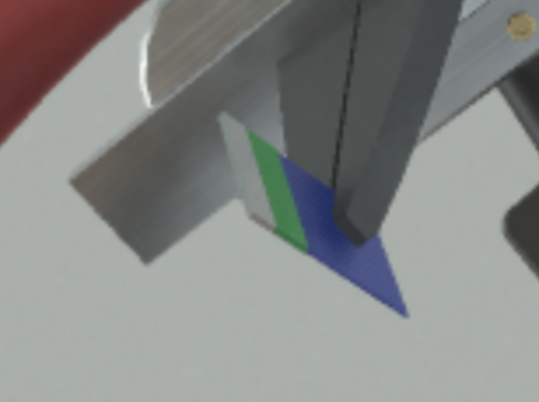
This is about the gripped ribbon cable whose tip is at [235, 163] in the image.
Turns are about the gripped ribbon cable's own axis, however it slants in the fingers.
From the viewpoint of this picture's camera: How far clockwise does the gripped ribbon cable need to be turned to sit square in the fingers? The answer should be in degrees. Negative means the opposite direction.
-3
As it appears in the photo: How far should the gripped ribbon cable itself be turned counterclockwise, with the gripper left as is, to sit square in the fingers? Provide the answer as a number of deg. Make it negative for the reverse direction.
3
